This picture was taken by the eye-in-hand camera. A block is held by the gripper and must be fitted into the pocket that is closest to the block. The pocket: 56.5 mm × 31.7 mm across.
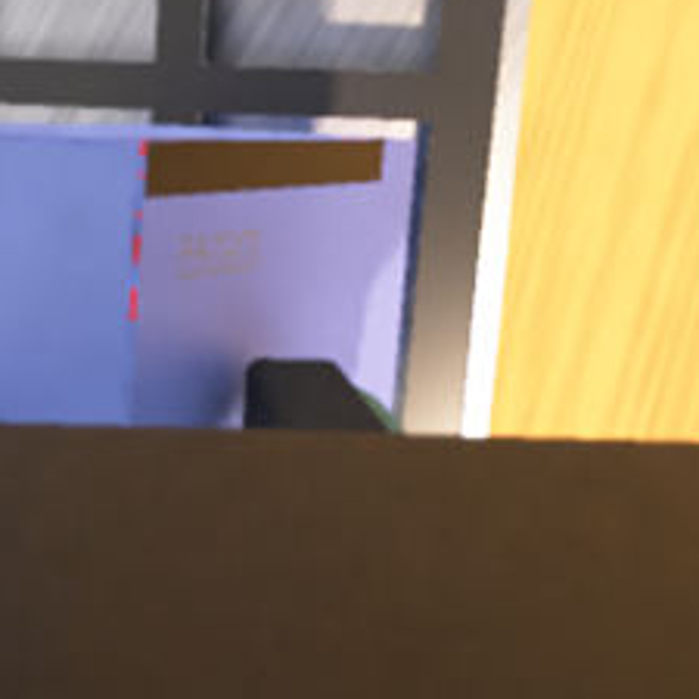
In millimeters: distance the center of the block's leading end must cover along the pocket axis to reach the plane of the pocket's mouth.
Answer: Unclear from nearly end-on: probably 59 to 84 mm. A look from the side would settle it.

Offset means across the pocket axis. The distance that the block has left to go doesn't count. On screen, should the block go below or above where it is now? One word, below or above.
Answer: below
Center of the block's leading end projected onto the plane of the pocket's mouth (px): (294, 306)
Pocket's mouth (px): (297, 320)

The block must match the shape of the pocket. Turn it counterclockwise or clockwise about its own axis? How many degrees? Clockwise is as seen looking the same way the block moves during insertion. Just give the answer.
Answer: 0°
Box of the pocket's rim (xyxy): [174, 112, 431, 522]
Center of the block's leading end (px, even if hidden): (253, 396)

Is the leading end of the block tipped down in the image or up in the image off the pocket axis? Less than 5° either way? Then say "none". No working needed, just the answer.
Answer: none

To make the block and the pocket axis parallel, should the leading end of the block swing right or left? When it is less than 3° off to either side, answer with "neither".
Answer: Left
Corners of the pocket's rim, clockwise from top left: (197, 112), (431, 122), (394, 522), (174, 502)
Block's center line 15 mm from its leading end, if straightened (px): (239, 426)
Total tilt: 18°
